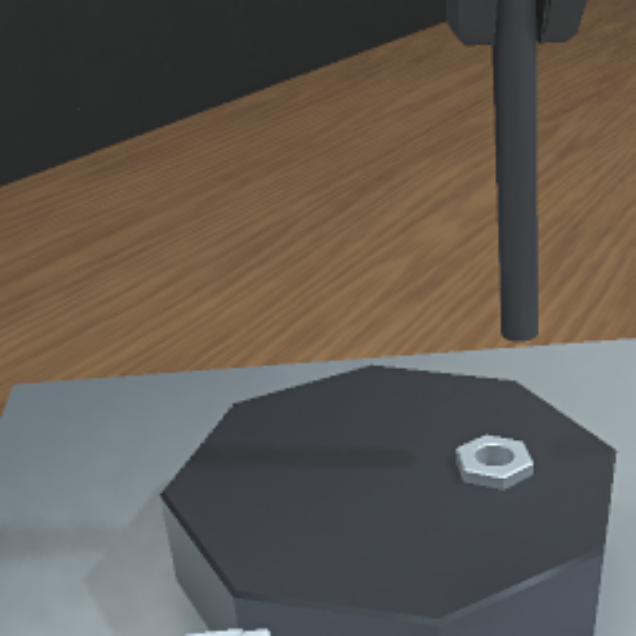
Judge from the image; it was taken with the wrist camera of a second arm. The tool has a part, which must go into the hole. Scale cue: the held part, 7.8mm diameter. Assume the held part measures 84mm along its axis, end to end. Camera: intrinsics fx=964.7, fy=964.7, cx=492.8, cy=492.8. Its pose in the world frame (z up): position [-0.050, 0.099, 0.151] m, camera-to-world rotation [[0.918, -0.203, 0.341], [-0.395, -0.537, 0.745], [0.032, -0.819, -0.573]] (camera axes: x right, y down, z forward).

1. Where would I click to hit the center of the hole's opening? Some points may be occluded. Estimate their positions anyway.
(494, 454)
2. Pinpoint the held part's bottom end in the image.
(519, 333)
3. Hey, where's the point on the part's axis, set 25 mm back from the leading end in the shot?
(517, 215)
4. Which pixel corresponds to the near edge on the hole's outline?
(493, 465)
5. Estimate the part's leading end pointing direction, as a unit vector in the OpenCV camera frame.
[0.03, 0.81, 0.59]
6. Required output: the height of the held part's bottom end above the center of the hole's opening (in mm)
28.4
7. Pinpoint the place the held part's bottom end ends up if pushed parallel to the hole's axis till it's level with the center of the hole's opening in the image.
(513, 448)
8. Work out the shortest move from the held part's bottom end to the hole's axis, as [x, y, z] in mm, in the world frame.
[-5.1, -0.7, 0.0]
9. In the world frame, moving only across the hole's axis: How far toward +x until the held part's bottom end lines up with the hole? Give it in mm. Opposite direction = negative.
-5.1
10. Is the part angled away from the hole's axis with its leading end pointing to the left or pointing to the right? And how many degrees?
4 deg right
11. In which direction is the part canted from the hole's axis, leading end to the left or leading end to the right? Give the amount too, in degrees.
4 deg right
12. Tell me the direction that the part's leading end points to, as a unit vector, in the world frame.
[0.07, 0.00, -1.00]
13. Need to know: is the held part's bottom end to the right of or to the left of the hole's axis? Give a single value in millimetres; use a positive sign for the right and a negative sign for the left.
4.3
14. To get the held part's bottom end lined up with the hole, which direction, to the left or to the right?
Left
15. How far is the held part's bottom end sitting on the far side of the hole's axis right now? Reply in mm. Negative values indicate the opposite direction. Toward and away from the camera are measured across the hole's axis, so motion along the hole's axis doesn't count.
2.8
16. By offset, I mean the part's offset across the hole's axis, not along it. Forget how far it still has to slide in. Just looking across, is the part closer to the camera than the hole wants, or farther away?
farther away
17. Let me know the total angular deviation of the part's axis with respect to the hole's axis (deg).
4
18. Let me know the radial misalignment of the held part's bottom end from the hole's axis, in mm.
5.1
